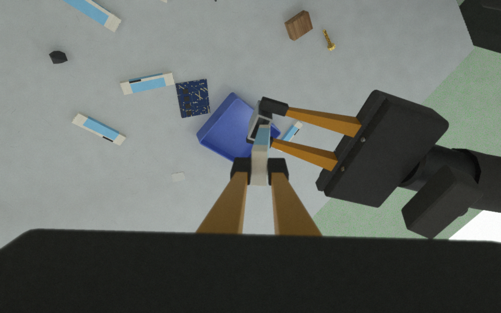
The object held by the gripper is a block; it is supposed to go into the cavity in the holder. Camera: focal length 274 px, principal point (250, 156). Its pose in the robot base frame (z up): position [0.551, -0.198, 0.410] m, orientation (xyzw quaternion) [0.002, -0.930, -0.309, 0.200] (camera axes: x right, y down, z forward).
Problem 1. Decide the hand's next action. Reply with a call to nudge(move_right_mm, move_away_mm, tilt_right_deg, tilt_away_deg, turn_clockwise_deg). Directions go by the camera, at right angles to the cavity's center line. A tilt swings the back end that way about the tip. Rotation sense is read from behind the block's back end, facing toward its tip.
nudge(-4.1, -1.7, 3, 19, 22)
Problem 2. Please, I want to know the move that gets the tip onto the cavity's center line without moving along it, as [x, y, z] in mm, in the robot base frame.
[3.9, -1.1, -1.8]
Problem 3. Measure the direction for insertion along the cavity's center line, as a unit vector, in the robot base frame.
[-0.41, 0.00, -0.91]
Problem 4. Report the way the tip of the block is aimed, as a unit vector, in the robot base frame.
[-0.47, 0.31, -0.83]
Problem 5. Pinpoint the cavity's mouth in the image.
(259, 129)
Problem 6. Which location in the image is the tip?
(264, 136)
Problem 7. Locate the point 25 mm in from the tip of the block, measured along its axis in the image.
(263, 144)
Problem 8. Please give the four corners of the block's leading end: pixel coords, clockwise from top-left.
(260, 125), (269, 125), (269, 147), (259, 147)
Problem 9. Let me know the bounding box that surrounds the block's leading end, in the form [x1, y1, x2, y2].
[259, 125, 269, 147]
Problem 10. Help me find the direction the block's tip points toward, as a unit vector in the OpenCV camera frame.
[0.09, -0.28, 0.96]
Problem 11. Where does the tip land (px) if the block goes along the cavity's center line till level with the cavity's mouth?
(264, 131)
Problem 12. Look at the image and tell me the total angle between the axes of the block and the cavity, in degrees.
19
